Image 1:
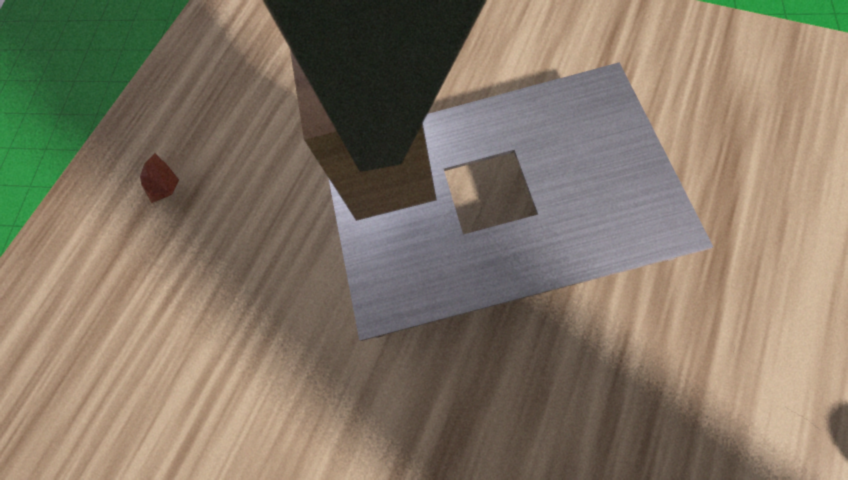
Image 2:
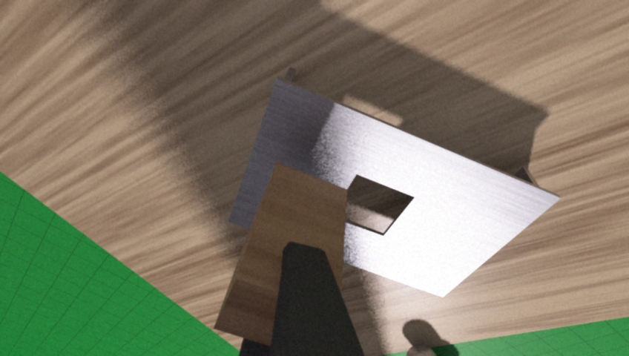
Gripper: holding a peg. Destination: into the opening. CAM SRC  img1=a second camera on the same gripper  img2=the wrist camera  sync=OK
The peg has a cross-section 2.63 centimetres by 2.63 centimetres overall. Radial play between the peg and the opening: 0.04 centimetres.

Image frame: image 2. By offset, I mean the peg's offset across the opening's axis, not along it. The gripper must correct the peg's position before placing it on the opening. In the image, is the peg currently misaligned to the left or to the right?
To the left
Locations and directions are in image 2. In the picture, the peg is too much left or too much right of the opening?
Too much left
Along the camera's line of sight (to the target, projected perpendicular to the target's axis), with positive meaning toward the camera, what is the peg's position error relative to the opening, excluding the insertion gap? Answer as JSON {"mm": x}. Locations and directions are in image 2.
{"mm": 17}
